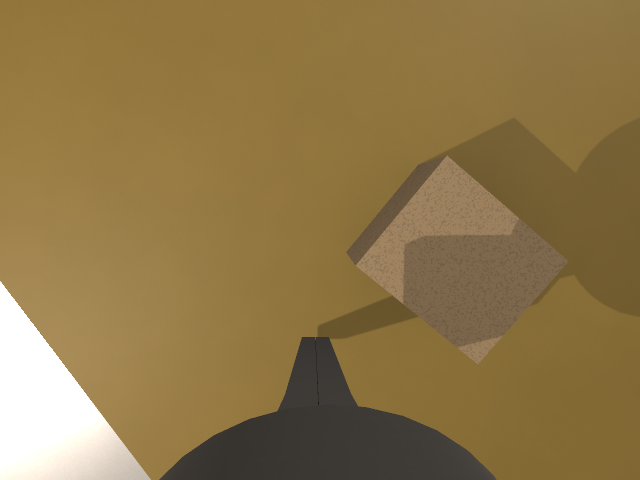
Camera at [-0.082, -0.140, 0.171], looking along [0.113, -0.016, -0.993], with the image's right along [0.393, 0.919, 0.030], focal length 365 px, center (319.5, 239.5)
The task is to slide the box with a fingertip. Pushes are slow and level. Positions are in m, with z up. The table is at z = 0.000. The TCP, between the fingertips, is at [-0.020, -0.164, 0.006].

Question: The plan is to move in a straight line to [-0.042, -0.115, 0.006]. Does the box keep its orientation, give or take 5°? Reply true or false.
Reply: false

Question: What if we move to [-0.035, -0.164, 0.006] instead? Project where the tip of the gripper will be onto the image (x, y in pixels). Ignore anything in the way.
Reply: [302, 313]
